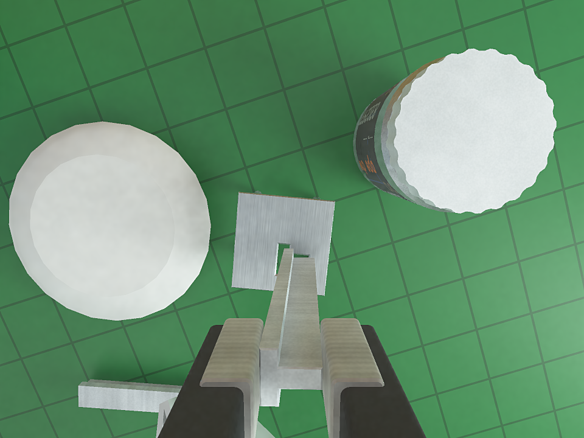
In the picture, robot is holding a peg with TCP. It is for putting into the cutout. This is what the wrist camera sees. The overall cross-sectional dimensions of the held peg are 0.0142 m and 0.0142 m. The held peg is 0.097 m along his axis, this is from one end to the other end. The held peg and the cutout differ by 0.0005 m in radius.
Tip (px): (299, 263)
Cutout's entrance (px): (292, 260)
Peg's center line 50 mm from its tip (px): (296, 301)
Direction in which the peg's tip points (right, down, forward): [0.04, -0.15, 0.99]
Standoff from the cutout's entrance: 7.4 mm
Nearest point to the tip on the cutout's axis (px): (292, 265)
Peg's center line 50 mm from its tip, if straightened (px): (302, 302)
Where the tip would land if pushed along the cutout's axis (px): (299, 259)
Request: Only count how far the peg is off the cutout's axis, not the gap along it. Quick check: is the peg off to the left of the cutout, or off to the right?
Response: It's off to the right.
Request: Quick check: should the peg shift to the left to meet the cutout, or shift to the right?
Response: It should shift to the left.
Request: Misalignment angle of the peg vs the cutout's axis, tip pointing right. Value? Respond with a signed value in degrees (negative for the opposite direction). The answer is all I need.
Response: +2
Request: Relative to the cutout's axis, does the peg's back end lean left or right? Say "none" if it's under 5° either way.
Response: none
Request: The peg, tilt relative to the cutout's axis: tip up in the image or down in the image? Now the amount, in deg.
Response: 0°
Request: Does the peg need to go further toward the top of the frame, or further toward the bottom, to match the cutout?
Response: Further toward the bottom
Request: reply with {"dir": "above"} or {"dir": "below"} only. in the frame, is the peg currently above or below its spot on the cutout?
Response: {"dir": "above"}
